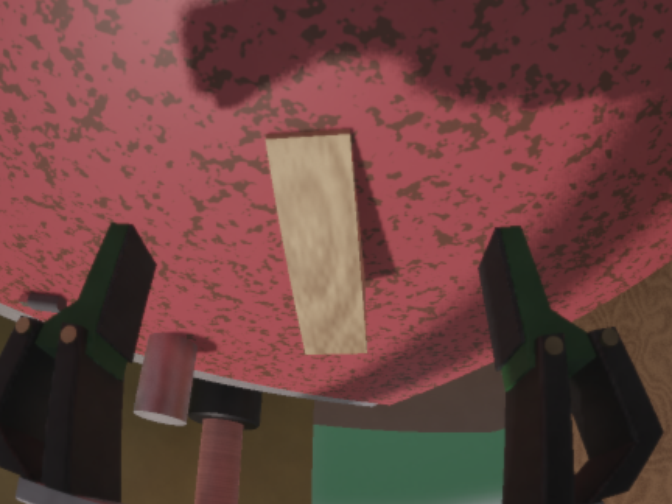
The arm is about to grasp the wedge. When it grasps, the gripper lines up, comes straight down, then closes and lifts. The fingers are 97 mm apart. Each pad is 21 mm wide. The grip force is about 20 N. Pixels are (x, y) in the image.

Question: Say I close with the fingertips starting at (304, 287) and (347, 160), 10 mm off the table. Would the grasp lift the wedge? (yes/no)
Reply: no
